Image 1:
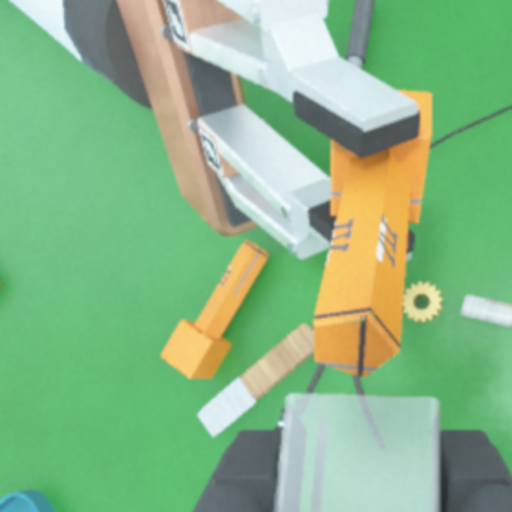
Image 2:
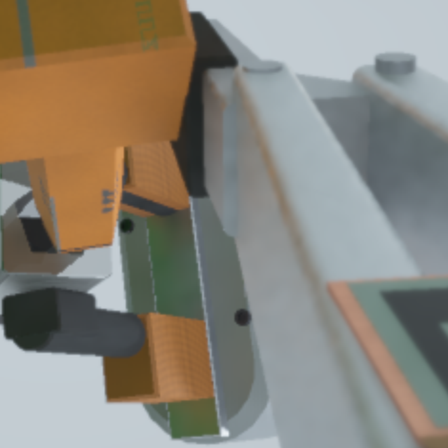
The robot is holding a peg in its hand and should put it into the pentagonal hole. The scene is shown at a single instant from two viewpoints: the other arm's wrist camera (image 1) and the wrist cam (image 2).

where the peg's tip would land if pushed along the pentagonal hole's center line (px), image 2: (60, 233)
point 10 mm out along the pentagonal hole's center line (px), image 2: (69, 204)
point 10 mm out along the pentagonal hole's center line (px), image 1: (368, 368)
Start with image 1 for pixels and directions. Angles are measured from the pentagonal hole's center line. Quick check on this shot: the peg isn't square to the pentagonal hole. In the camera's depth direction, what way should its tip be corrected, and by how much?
Away from the camera, 20°
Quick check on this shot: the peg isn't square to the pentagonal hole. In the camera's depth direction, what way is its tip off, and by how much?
Toward the camera, 20°
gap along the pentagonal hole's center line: 14.0 mm
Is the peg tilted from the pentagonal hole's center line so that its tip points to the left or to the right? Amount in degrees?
left, 3°
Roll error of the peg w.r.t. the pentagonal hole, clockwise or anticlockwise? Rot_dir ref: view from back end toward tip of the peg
anticlockwise
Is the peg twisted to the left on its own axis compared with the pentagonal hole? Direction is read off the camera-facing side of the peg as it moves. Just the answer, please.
no
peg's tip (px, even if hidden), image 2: (80, 214)
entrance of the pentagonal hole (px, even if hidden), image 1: (366, 416)
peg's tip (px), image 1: (351, 348)
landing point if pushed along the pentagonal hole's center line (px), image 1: (347, 414)
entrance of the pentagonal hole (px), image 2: (56, 217)
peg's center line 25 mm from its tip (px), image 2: (77, 173)
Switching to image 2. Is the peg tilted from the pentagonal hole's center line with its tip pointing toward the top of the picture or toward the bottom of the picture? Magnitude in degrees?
0°
